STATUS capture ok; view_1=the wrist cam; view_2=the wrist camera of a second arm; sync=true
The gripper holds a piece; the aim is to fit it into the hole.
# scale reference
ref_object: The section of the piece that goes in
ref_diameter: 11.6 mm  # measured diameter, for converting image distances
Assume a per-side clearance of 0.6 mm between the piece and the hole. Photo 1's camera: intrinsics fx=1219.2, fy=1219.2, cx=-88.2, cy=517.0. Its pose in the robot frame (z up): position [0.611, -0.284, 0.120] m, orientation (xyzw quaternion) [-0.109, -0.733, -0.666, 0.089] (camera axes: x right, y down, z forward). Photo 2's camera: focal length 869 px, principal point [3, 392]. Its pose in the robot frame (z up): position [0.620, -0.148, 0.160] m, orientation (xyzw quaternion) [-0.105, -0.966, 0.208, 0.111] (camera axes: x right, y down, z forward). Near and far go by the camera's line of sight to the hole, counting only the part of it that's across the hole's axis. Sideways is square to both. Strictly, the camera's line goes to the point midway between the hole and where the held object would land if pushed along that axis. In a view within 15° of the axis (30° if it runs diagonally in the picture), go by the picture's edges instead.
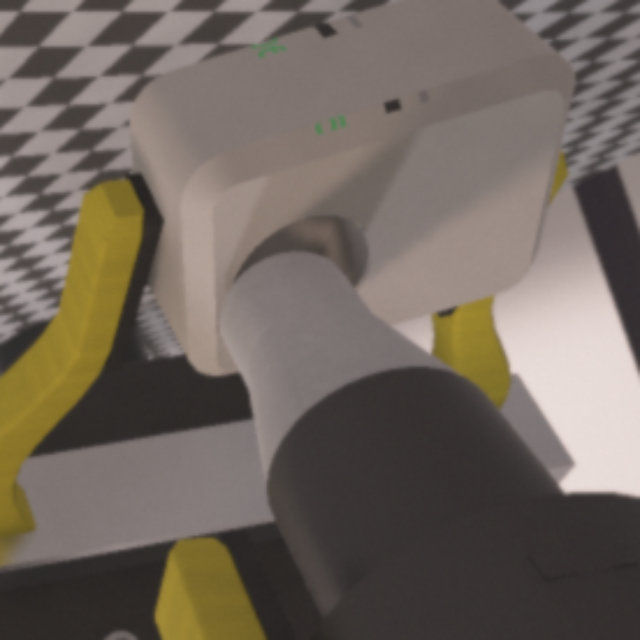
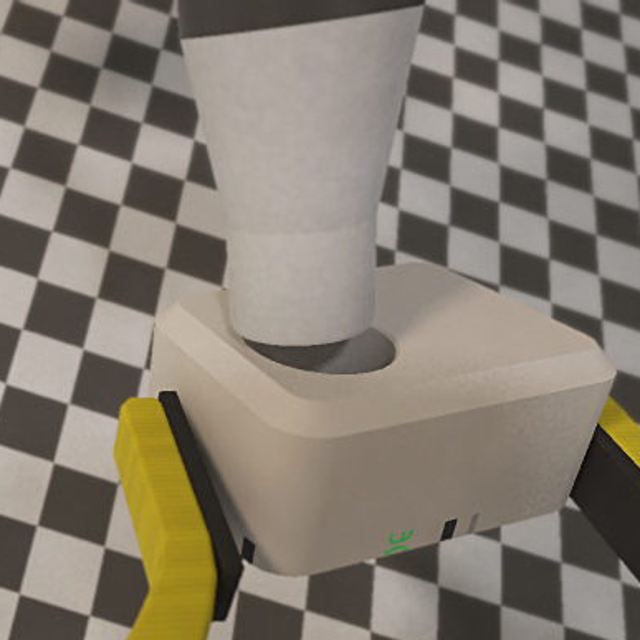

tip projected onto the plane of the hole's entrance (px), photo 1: [272, 292]
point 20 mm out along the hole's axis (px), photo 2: [363, 104]
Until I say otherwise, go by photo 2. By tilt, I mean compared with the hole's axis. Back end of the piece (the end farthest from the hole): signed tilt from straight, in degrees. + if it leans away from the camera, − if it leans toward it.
4°
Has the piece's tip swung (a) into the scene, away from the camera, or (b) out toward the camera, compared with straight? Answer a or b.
b
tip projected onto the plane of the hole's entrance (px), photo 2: [296, 346]
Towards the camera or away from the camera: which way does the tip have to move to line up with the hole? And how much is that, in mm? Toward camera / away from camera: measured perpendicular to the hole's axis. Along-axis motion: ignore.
2.3 mm away
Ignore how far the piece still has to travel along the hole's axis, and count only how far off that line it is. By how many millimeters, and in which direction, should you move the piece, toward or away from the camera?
2.3 mm away from the camera
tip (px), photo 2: [300, 322]
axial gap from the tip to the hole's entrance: 2.2 mm
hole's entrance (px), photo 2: [318, 338]
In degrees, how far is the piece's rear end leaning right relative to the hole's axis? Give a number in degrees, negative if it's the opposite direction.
-10
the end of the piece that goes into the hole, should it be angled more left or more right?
left
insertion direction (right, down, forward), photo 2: [0.01, 0.87, 0.50]
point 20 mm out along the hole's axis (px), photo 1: [403, 425]
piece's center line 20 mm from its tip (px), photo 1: [362, 435]
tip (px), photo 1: [281, 307]
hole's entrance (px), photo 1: [301, 278]
